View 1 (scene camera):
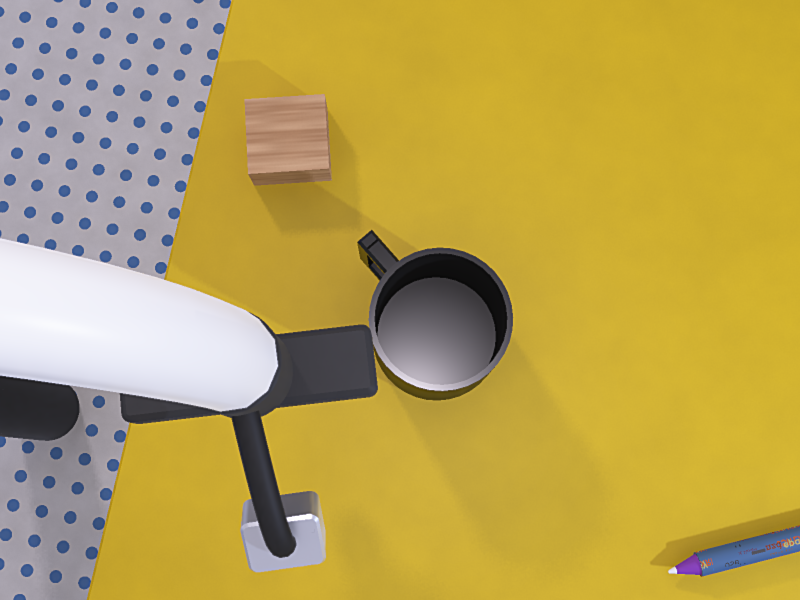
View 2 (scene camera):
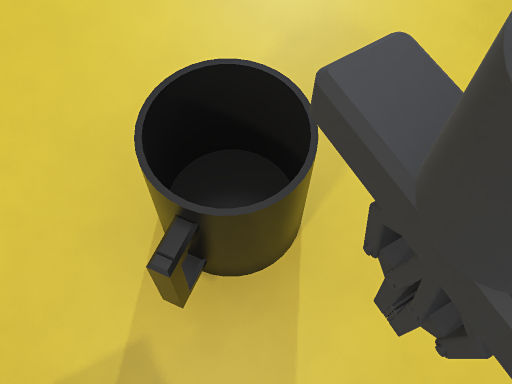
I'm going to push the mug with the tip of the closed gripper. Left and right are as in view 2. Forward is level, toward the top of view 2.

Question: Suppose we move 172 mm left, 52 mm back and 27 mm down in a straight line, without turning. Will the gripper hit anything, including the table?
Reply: No.
